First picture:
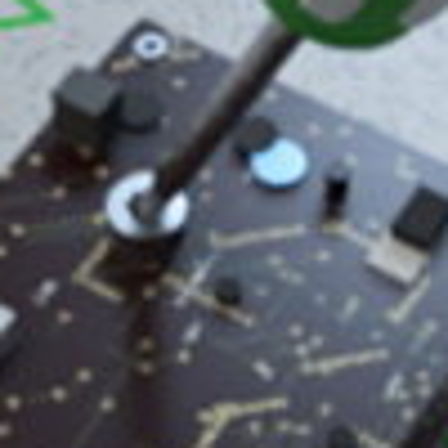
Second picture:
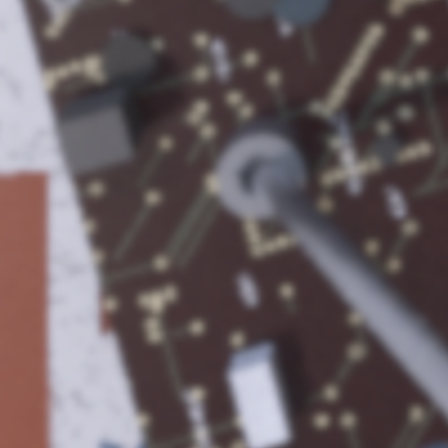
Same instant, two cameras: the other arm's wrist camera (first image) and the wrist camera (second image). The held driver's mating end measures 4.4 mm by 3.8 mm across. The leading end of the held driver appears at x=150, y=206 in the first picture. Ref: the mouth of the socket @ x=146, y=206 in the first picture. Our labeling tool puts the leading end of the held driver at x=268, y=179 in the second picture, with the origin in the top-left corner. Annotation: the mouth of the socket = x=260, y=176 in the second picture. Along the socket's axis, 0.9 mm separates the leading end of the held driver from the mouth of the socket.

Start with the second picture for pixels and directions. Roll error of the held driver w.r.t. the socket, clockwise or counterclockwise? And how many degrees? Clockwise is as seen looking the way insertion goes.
Can't tell exactly from this view: probably between 5° clockwise and 25° counterclockwise. A closer look or another angle would help.
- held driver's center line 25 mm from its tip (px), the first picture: x=195, y=147
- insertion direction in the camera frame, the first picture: [0.02, 0.52, 0.86]
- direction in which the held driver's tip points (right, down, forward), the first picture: [-0.21, 0.18, 0.96]
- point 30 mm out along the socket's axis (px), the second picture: x=232, y=275
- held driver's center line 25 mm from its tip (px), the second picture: x=340, y=259
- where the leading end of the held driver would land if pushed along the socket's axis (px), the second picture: x=268, y=177
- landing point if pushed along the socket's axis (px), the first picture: x=150, y=210
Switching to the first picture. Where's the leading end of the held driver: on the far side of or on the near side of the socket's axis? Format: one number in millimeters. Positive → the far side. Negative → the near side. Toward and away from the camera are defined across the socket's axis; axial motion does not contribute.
-0.8
